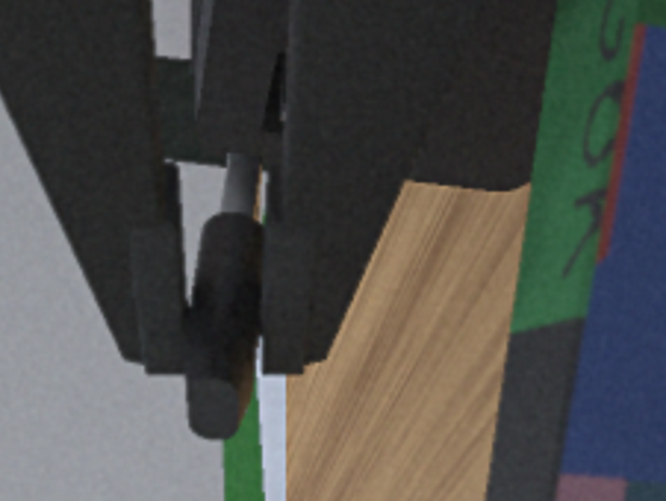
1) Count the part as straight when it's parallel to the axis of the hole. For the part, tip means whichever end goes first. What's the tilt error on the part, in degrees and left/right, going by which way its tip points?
7° right
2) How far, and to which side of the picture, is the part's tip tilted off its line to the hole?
7° to the right
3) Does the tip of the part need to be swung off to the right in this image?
No.
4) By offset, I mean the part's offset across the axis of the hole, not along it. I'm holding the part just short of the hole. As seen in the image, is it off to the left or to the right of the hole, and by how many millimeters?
To the left, 5.9 mm
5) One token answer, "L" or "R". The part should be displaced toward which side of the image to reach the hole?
R
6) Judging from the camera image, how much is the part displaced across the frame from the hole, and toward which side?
5.9 mm toward the left
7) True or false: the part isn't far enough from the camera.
False
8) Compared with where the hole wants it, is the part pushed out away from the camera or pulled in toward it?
Pushed out
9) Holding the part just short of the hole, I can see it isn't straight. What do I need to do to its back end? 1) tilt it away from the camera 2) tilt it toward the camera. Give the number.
1
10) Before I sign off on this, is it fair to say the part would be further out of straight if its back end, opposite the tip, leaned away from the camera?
No
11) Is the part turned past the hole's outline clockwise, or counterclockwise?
counterclockwise
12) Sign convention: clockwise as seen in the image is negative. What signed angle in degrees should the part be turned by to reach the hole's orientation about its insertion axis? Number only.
-9
